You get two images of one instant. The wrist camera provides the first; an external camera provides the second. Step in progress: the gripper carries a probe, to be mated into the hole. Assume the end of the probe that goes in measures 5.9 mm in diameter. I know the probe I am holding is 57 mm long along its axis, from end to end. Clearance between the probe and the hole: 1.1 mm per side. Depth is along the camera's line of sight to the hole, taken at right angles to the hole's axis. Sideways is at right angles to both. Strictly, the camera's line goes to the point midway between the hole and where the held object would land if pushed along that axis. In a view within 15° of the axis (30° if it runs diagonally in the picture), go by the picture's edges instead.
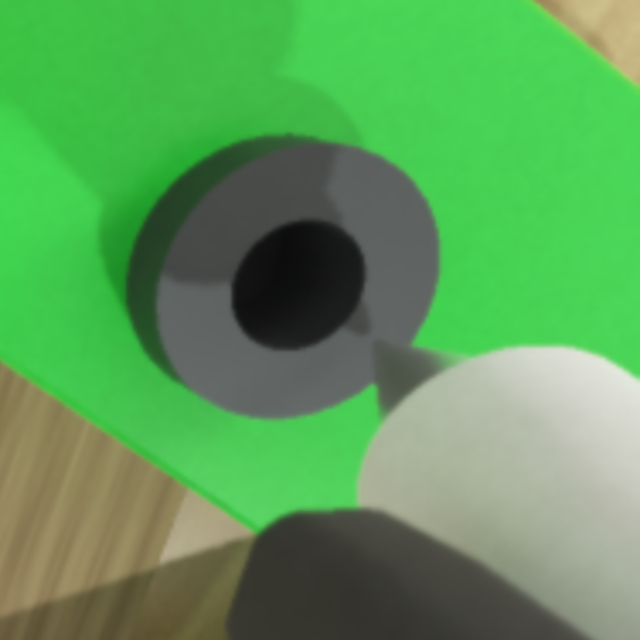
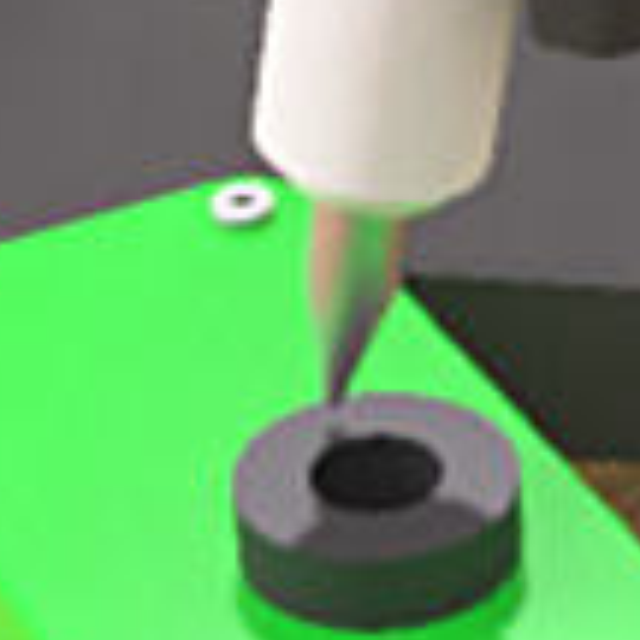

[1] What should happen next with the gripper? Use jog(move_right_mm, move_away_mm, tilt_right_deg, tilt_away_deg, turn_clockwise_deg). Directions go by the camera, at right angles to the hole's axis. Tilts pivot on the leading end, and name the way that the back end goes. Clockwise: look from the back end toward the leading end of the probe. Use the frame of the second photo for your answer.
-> jog(2.3, -5.7, -11, -2, 0)
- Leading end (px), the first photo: (379, 345)
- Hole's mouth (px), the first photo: (298, 286)
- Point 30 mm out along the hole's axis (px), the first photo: (638, 424)
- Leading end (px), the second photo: (332, 405)
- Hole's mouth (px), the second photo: (376, 473)
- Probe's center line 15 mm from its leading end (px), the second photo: (365, 187)
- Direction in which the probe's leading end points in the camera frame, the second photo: [-0.16, 0.84, 0.52]
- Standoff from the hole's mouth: 1.2 mm
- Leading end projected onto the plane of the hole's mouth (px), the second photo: (333, 421)
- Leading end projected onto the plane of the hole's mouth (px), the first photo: (369, 341)
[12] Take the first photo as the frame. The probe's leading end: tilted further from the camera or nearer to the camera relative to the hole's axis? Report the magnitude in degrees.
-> 5 deg further
